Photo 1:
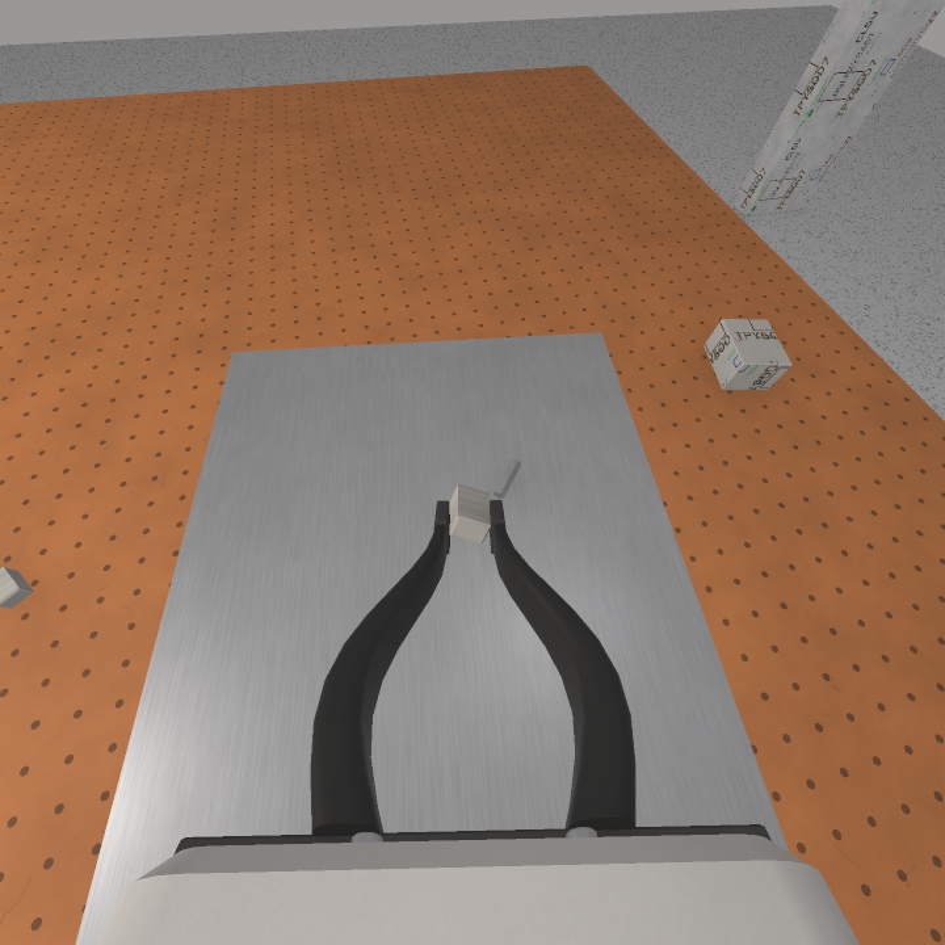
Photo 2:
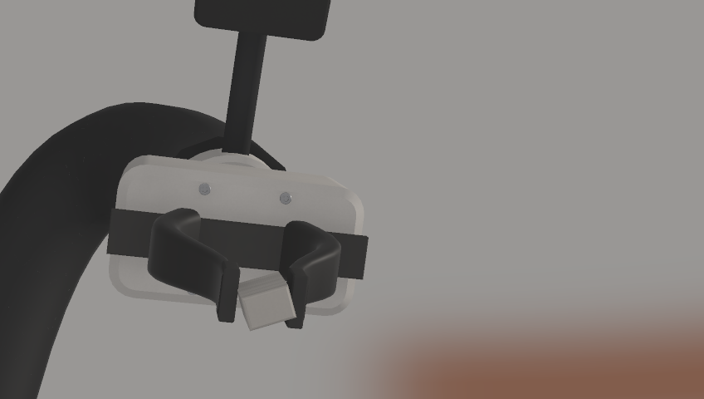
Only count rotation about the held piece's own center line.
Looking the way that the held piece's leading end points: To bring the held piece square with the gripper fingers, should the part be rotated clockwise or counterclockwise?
Counterclockwise
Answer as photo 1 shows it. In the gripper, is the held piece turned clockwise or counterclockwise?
Clockwise
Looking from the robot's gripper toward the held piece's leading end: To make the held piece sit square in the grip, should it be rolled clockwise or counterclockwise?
Counterclockwise
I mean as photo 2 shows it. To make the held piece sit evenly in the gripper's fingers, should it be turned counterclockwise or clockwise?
Clockwise
